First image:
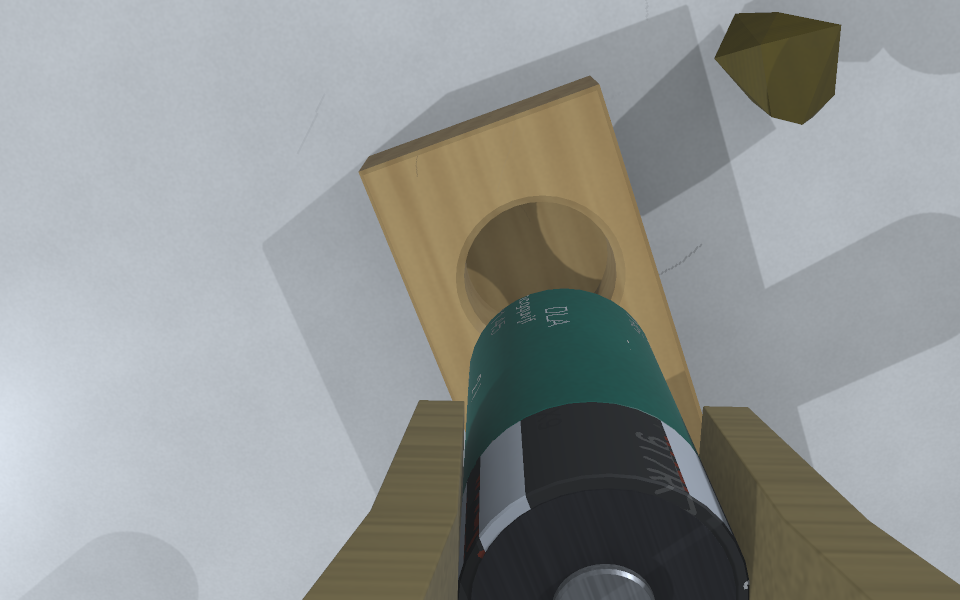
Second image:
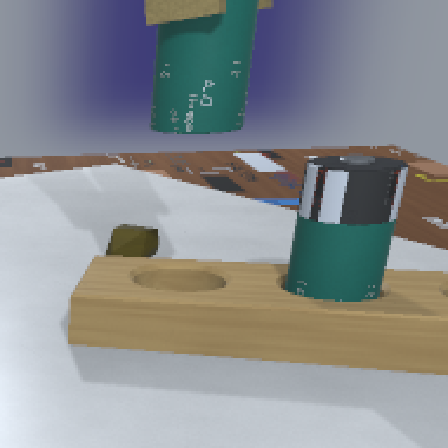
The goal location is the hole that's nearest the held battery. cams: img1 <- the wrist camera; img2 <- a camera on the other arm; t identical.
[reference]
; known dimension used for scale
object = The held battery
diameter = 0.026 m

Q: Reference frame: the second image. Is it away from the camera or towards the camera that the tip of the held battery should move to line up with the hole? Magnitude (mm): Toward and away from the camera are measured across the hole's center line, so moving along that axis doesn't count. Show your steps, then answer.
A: The second image: tip at x=195, y=128, hole at x=179, y=276
The first image: tip at x=561, y=375, hole at x=540, y=278
Let g be the gap along the axis, d the offset away from the second image's camera, and s the offset to the right in the second image
s ≈ 0.0 mm
In the second image it looks 42.3 mm out along the axis: 0.96 g + 0.28 d = 42.3
In the first image it looks 0.4 mm across the axis (right is positive): 0.98 d + 0.2 s = 0.4
Solving: g = 43.9 mm, d = 0.4 mm
Final answer: 0.4 mm towards
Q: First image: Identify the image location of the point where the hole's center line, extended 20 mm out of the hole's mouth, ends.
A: x=547, y=316
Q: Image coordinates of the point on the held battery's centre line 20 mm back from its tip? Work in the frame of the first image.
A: x=573, y=443
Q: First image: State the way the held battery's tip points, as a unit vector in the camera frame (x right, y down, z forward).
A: [0.01, -0.33, 0.94]
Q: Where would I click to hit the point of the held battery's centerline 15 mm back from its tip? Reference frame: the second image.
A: x=201, y=71
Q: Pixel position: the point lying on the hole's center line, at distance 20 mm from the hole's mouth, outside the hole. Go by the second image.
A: x=186, y=212
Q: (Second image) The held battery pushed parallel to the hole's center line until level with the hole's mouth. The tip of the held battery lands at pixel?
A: x=179, y=276
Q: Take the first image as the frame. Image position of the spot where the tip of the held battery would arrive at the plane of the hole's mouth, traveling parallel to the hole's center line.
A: x=542, y=277
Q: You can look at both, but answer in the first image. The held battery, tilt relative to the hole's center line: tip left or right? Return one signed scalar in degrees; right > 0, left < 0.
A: 0
